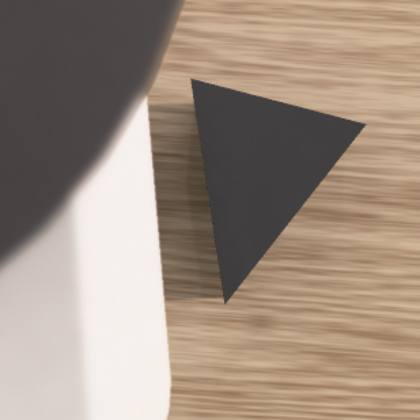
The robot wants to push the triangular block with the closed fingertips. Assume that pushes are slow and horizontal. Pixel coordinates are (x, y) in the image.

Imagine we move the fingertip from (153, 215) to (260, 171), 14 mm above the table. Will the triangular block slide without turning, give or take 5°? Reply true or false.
true
